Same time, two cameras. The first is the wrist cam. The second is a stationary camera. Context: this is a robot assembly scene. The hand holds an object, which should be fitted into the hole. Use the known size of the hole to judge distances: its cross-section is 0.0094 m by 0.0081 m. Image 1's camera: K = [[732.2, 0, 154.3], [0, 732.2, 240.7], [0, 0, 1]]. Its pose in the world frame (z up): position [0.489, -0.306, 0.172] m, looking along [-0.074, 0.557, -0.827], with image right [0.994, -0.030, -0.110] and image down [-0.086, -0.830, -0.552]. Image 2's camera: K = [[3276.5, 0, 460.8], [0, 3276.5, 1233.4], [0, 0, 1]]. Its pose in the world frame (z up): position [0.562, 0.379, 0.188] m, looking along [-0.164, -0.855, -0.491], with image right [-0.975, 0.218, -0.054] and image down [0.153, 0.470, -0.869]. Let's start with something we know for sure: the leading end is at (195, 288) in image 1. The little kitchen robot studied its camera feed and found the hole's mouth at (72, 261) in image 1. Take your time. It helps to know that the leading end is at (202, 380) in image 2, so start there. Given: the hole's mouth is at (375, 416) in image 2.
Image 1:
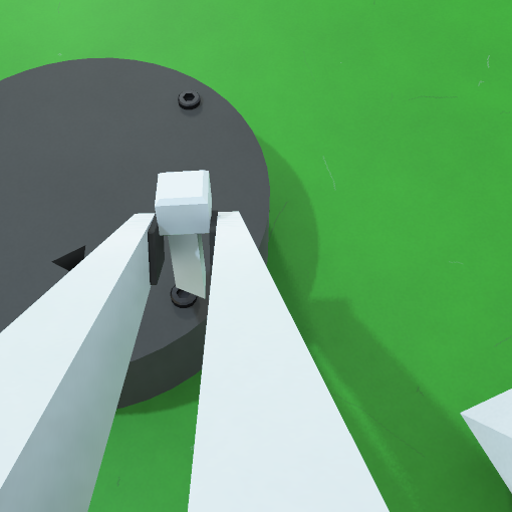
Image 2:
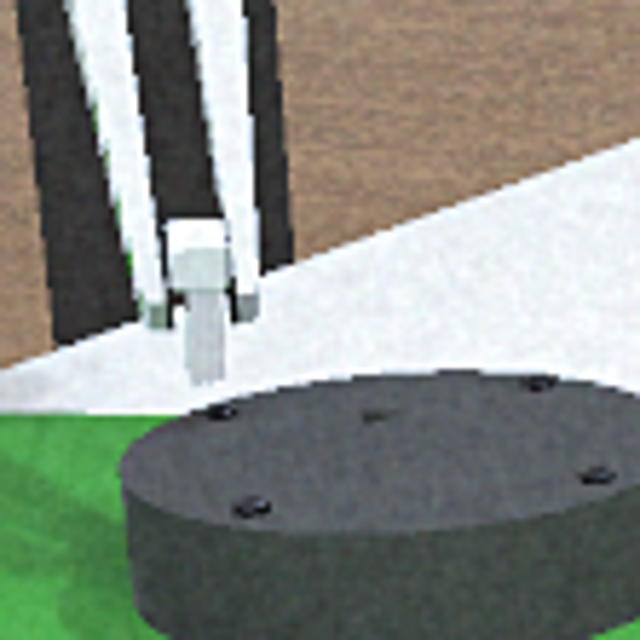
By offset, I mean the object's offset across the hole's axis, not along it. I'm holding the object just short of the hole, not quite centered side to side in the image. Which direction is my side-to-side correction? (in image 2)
Rightward.
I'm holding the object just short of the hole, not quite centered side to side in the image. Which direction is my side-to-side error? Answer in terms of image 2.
Leftward.
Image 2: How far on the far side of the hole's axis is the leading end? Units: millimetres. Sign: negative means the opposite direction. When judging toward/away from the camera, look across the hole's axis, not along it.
+9.4
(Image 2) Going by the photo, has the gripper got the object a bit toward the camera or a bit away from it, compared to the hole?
A bit away from the camera, 9.4 mm.
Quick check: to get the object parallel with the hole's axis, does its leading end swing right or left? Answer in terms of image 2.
right
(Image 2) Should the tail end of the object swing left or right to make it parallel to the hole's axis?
left
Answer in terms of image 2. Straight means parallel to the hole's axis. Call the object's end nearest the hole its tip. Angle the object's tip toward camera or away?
toward
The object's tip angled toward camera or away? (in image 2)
away
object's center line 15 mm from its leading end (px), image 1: (189, 238)
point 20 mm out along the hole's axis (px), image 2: (368, 306)
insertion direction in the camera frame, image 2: [0.05, 0.87, 0.49]
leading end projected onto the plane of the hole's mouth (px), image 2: (205, 415)
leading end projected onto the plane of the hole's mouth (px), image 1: (197, 302)
